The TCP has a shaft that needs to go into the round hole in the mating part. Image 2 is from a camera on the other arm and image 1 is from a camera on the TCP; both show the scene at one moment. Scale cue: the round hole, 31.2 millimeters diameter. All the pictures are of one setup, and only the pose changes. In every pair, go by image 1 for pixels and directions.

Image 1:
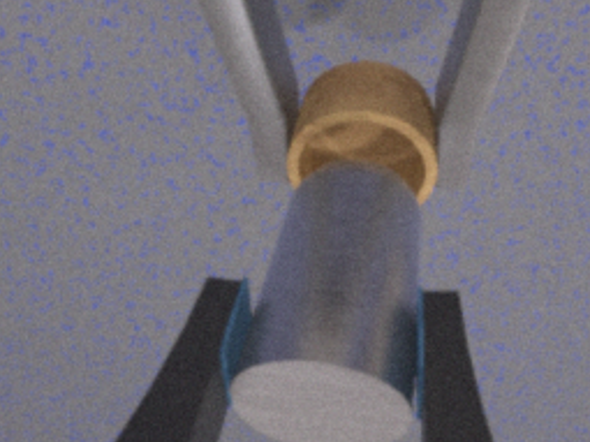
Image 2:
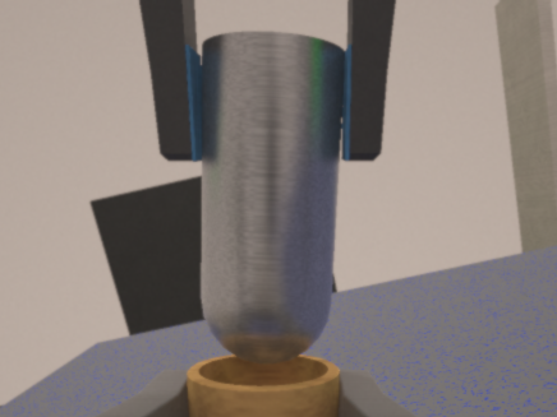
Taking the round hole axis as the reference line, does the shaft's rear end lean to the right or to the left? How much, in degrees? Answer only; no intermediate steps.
Left, 3°
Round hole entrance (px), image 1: (361, 172)

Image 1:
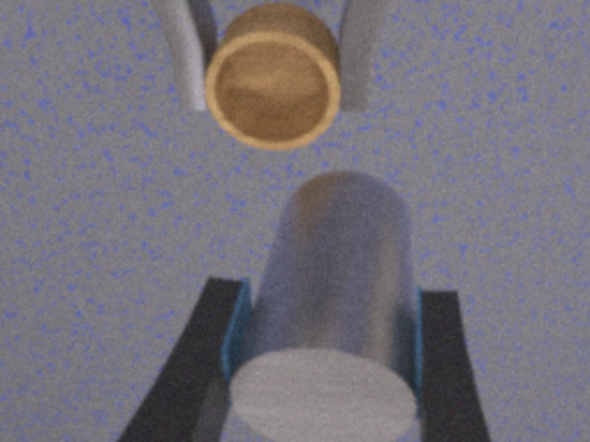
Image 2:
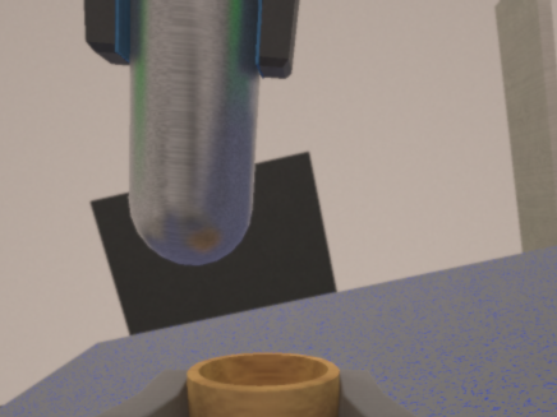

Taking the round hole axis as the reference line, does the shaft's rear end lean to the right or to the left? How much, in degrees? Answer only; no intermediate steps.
Left, 5°

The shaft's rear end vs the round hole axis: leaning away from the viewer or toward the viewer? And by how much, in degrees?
Away, 1°
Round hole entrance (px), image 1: (271, 93)

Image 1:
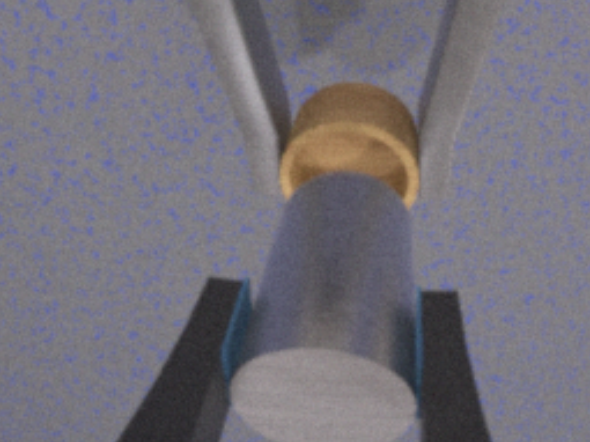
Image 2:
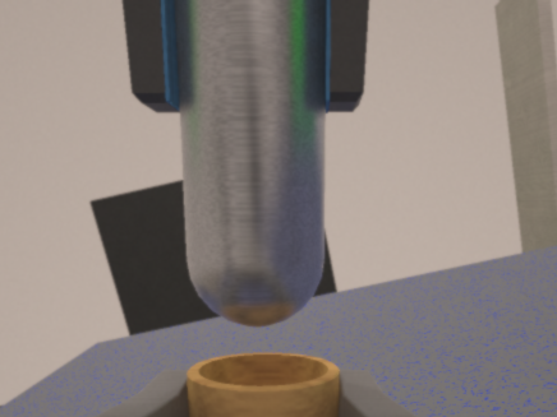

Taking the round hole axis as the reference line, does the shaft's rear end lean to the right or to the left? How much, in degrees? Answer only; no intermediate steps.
0°

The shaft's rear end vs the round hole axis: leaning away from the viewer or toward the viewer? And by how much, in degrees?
0°
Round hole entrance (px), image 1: (348, 181)

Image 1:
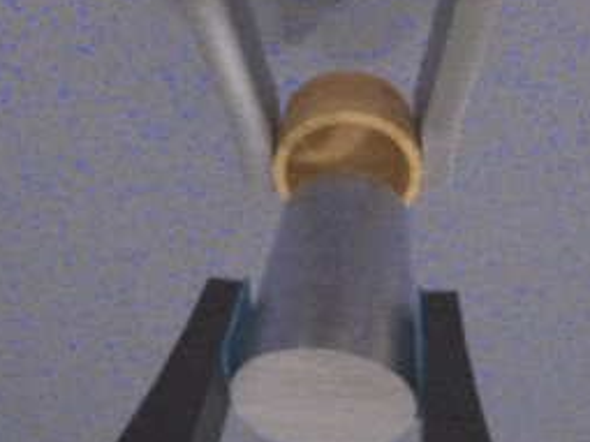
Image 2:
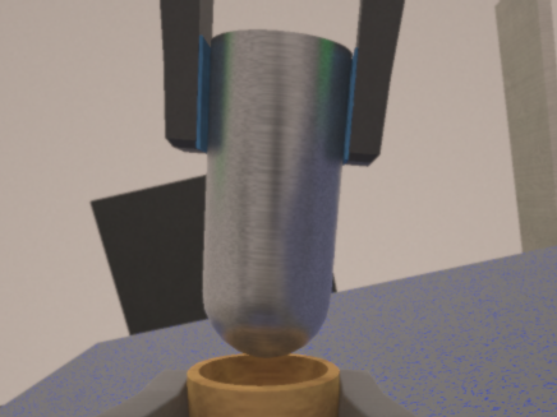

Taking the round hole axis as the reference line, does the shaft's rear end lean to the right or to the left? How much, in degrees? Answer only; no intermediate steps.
Left, 4°

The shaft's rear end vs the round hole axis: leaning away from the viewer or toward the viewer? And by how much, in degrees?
0°
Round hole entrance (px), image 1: (347, 175)

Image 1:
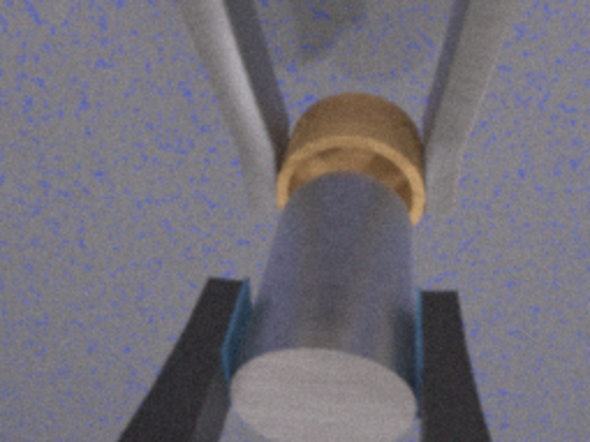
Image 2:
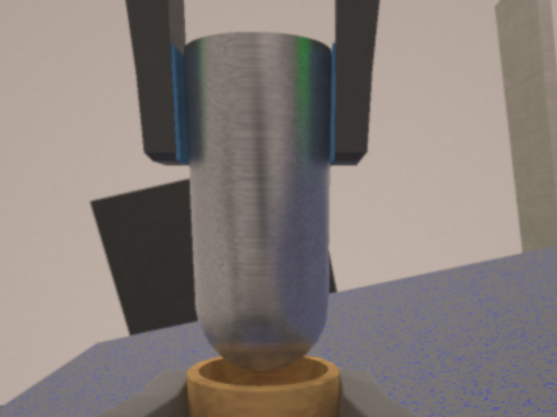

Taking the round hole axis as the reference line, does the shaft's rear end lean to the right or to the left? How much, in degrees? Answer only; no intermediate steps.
0°

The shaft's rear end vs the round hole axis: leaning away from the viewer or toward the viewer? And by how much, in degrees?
0°
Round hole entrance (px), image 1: (349, 198)

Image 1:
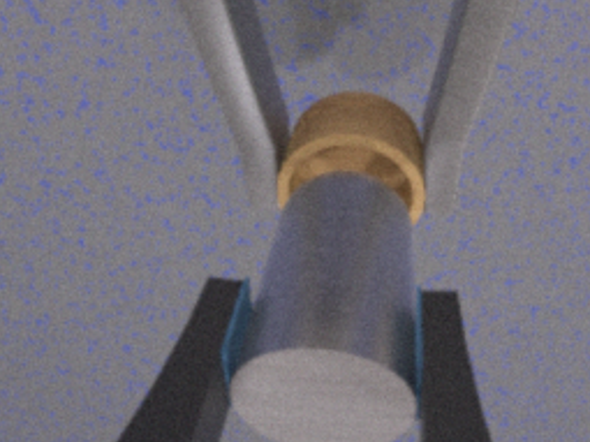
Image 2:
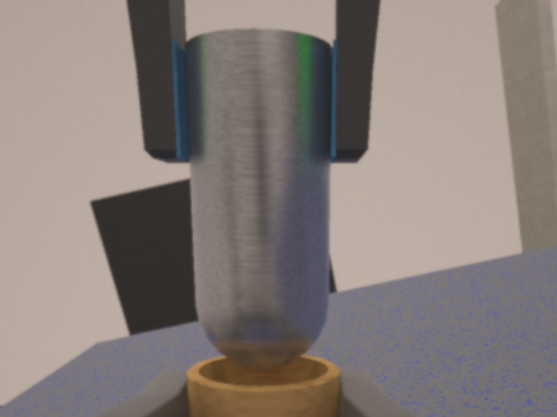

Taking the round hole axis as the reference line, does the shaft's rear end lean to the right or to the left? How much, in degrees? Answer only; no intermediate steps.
0°

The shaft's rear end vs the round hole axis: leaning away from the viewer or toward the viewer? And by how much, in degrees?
0°
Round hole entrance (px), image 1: (350, 196)
